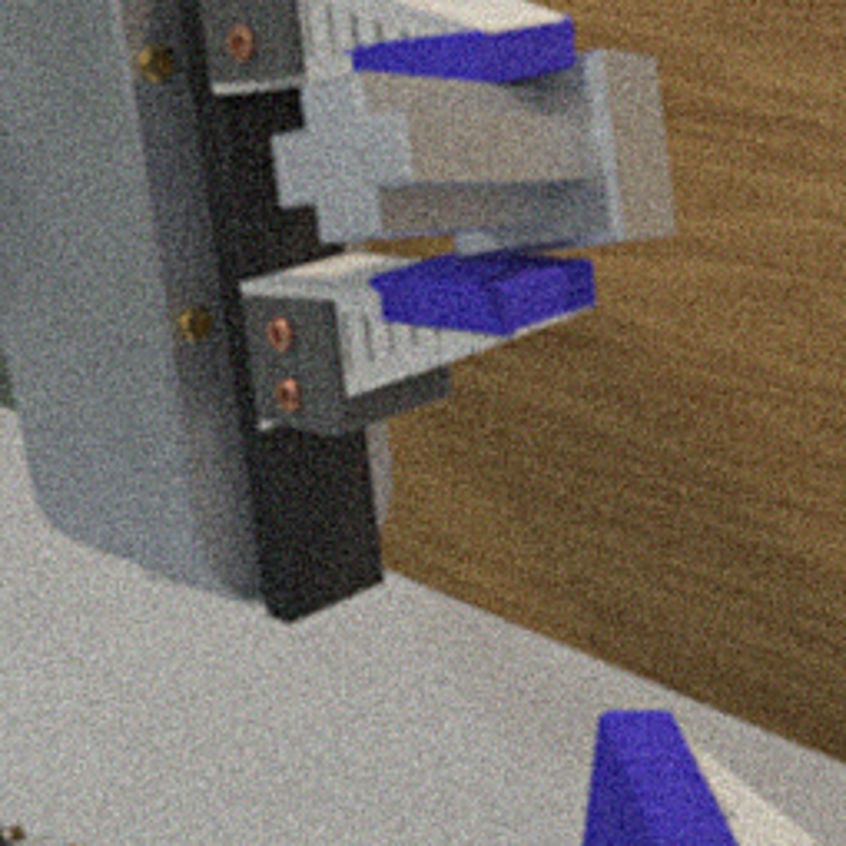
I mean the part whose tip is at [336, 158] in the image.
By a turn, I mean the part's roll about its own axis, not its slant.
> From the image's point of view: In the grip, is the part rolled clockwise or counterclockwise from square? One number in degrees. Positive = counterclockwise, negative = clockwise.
7

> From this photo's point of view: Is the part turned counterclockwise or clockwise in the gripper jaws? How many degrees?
7° counterclockwise

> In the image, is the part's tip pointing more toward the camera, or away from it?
toward
